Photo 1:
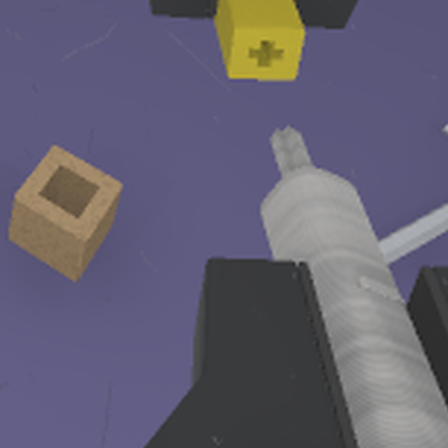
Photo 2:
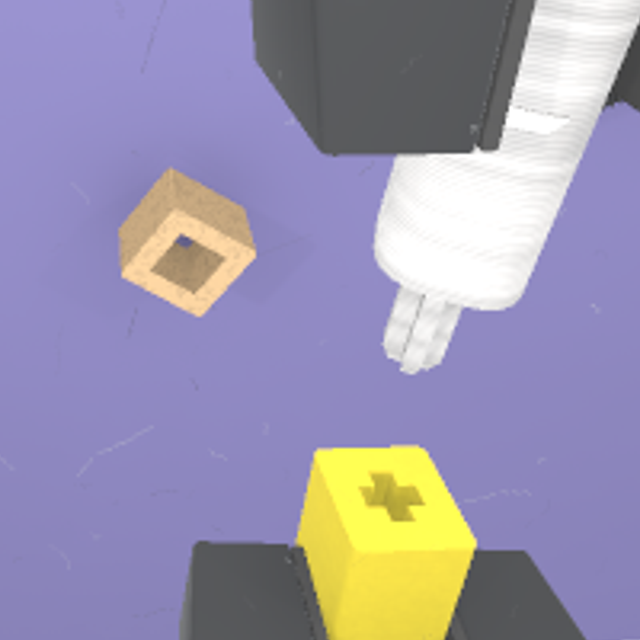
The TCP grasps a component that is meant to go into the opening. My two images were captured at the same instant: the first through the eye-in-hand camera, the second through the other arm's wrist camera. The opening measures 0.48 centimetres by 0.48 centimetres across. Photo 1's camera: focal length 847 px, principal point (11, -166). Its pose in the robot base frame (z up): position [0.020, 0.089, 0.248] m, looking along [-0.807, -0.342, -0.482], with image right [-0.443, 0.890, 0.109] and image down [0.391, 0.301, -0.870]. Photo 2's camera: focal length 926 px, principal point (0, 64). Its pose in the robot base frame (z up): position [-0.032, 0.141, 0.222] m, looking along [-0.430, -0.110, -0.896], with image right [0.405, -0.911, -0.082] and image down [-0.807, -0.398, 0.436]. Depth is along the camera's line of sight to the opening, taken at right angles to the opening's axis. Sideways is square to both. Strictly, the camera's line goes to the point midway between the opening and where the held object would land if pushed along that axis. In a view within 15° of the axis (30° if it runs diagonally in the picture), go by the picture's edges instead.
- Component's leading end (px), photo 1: (284, 135)
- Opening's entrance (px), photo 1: (265, 54)
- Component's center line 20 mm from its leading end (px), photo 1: (329, 264)
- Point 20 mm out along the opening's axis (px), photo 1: (301, 169)
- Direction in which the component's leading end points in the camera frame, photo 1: [0.05, -0.38, 0.92]
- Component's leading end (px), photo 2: (407, 359)
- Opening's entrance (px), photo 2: (391, 496)
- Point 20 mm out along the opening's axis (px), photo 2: (443, 305)
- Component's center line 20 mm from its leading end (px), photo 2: (480, 157)
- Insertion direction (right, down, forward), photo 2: [0.00, 0.90, 0.44]
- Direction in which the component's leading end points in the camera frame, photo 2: [-0.01, 0.85, 0.53]
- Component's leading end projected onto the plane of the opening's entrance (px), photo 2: (378, 471)
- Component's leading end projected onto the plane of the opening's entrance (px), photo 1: (263, 66)
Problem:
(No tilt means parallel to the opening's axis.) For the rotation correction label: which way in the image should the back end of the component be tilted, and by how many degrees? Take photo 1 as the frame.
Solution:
Left, 2°
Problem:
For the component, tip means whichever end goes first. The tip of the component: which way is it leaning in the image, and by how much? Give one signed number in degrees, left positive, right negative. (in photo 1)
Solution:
2°
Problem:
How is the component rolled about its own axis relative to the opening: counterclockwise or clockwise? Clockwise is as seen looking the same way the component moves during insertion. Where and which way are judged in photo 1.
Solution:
Clockwise
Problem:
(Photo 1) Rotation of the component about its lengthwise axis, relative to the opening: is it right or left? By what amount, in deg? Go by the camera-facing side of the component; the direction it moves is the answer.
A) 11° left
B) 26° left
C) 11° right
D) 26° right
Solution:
D
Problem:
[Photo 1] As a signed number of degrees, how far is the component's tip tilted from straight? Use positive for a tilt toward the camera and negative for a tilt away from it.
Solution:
-6°
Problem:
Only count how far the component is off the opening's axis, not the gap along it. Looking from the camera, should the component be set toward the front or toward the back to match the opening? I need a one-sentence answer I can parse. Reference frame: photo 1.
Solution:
It should be set toward the front.
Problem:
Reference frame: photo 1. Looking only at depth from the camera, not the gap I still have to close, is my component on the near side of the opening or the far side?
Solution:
It's on the far side.
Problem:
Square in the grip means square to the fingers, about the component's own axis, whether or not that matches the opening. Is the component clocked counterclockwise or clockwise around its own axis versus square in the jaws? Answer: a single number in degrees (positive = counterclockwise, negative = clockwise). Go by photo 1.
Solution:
-26
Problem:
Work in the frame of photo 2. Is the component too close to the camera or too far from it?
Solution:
Too far
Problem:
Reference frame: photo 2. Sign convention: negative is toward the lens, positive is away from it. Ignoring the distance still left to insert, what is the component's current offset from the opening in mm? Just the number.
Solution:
2.0
